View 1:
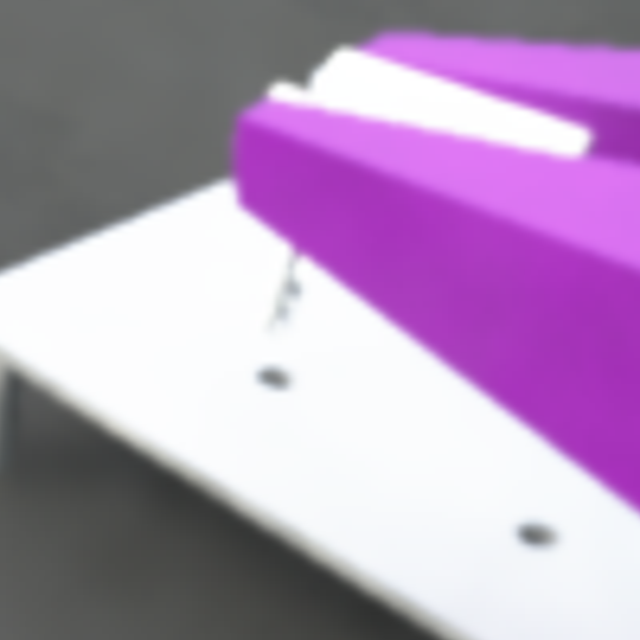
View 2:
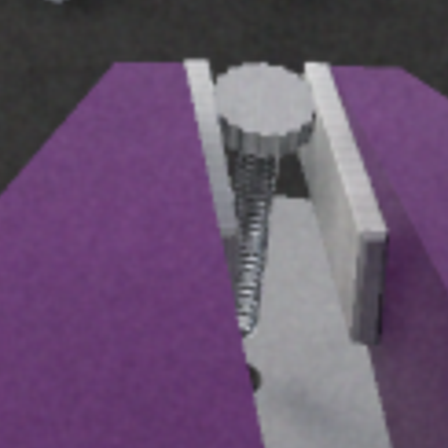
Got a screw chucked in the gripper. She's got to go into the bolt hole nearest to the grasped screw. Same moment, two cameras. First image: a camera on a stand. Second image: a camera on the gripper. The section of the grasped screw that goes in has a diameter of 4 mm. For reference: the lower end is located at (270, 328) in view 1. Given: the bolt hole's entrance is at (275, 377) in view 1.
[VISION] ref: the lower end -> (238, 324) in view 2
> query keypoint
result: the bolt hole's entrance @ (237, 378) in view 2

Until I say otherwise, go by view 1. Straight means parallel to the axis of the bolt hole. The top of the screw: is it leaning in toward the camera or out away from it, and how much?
In toward the camera, 5 degrees
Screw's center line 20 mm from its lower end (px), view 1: (327, 179)
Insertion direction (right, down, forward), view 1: [-0.12, 0.80, 0.58]
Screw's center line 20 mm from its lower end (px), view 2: (254, 183)
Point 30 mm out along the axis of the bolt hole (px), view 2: (255, 126)
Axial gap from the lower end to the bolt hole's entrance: 5.4 mm
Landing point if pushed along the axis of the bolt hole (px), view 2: (235, 366)
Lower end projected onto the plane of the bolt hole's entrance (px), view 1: (263, 371)
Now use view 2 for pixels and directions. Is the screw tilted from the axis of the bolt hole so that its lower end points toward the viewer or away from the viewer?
Away
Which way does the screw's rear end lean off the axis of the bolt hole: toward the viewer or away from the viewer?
Toward
